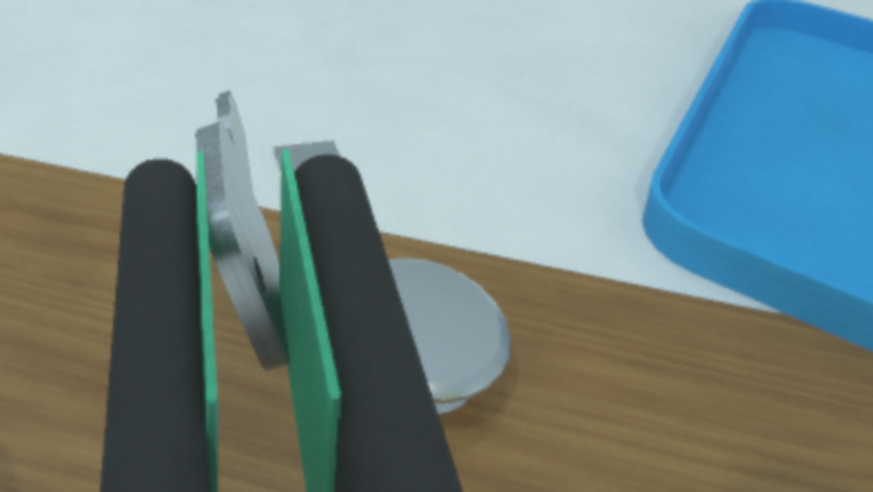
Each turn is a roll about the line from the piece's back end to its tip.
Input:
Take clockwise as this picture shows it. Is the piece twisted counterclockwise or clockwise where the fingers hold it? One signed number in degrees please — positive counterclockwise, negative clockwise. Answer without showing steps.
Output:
20
